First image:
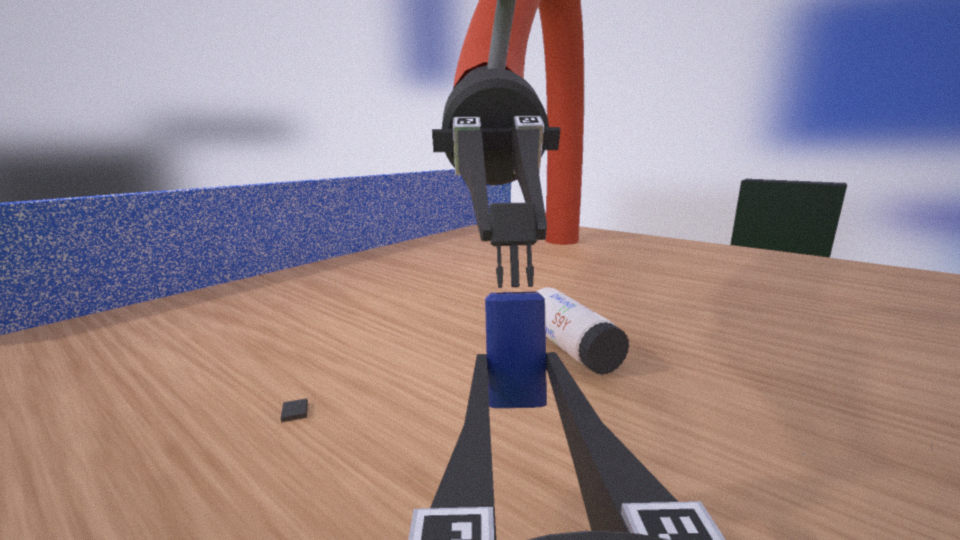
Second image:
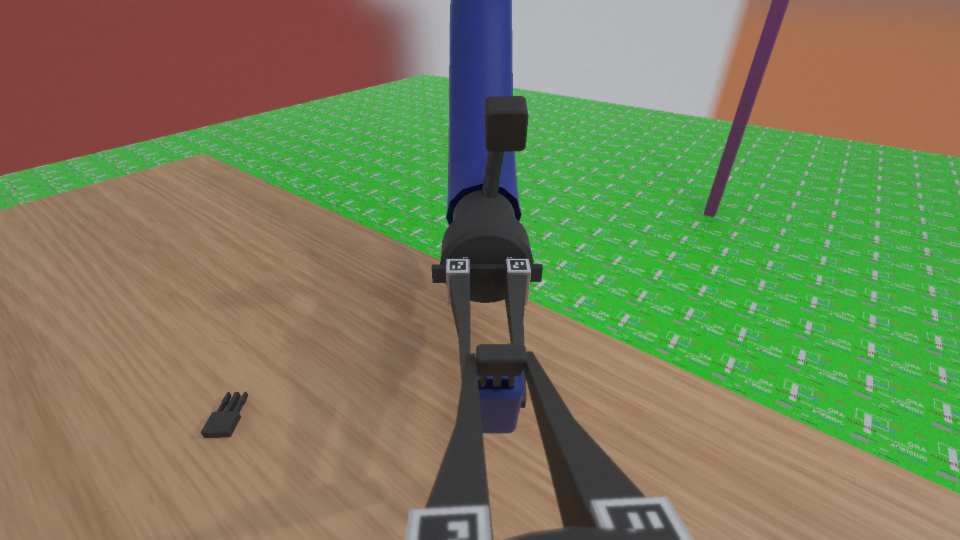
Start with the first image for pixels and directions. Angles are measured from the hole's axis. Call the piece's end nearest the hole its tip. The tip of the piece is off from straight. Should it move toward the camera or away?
away
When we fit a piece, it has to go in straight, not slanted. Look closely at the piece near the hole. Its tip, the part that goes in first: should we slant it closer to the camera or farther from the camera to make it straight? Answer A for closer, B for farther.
B
